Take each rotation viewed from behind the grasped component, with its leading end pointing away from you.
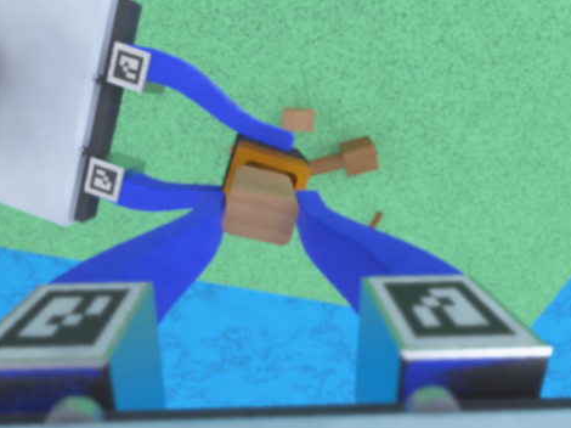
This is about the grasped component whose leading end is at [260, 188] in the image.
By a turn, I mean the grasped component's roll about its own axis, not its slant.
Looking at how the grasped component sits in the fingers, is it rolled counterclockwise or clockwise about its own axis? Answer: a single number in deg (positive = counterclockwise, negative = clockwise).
-15
